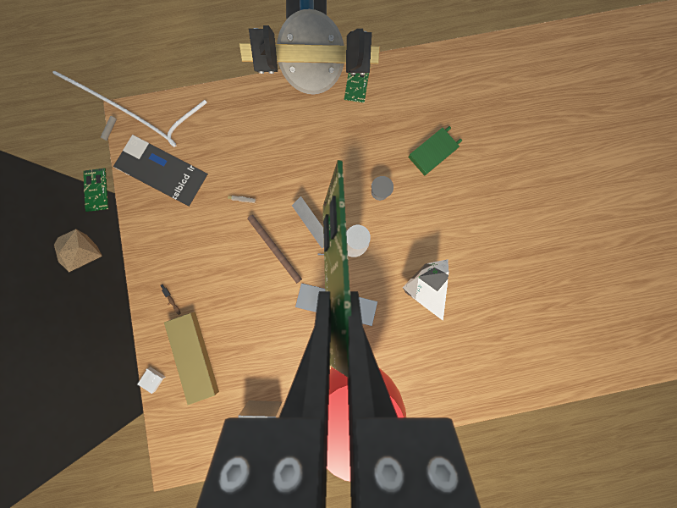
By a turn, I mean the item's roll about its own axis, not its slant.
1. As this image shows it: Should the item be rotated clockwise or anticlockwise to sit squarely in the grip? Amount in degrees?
12 degrees anticlockwise
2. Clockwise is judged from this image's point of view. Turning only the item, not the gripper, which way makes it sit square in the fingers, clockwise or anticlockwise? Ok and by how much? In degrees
12 degrees anticlockwise
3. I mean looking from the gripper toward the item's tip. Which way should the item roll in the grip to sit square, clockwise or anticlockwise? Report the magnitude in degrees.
12 degrees anticlockwise
